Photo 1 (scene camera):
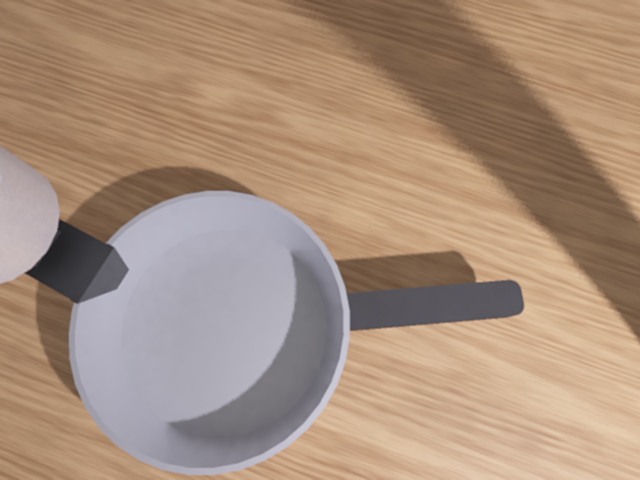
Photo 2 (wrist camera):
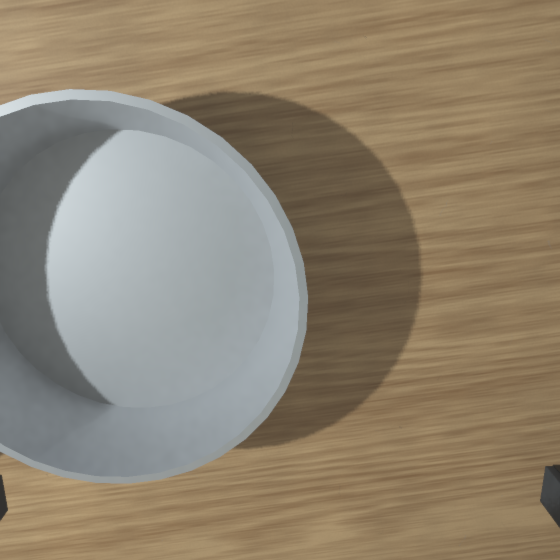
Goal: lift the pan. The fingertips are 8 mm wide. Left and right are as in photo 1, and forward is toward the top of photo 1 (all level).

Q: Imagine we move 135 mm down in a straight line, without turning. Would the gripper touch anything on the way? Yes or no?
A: No
